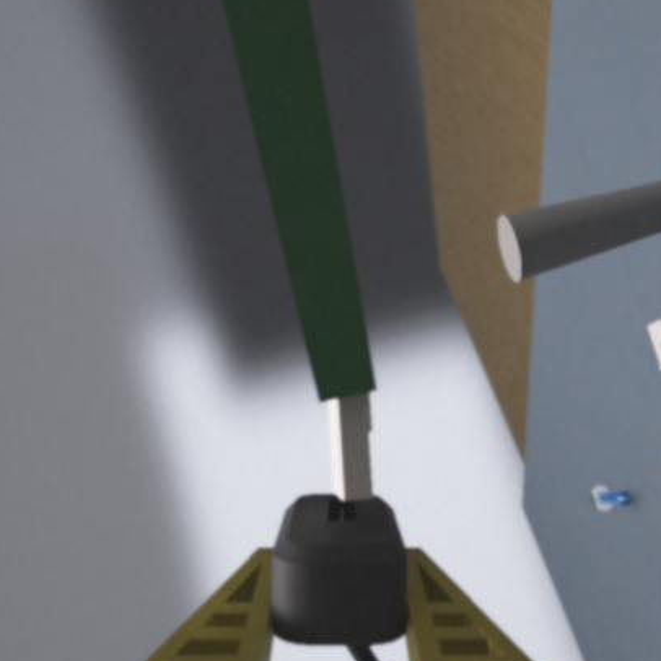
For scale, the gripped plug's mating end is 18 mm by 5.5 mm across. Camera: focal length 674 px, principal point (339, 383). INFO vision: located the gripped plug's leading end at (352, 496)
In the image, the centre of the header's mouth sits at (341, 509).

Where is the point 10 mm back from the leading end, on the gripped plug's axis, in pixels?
(349, 442)
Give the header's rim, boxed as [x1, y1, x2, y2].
[326, 498, 357, 520]
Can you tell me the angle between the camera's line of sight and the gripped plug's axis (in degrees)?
84
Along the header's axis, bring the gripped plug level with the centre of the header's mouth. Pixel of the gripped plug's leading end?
(352, 521)
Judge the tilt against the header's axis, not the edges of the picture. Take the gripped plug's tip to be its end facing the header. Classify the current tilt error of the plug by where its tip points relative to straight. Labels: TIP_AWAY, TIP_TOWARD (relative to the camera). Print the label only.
TIP_TOWARD
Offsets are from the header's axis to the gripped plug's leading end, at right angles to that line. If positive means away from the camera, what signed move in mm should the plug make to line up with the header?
+9.7 mm
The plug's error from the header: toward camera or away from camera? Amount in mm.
Toward camera, 9.7 mm.
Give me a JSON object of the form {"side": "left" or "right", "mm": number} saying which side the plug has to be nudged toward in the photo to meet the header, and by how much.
{"side": "left", "mm": 2.1}
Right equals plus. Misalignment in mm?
2.1 mm
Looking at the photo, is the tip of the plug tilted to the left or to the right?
To the right.
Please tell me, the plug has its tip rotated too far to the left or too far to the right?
Too far to the right.
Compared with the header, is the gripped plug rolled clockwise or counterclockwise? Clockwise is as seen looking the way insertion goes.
Counterclockwise
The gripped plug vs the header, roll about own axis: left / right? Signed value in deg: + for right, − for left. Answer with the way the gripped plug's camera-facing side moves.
+6
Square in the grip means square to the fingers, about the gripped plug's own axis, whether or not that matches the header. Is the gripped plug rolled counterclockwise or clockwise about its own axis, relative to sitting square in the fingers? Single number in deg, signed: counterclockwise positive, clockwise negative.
+4
